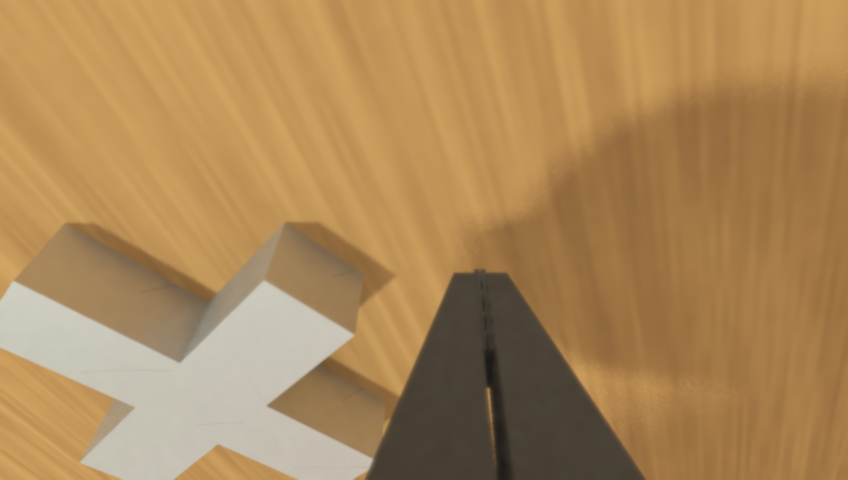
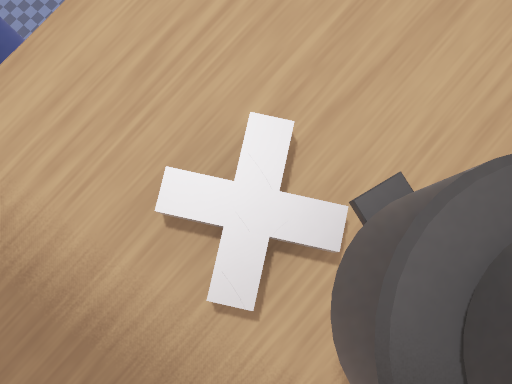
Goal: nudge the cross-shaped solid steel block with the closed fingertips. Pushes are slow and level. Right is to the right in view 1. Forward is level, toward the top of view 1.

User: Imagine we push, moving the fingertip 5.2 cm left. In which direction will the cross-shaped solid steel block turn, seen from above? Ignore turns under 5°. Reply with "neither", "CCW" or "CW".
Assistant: CCW
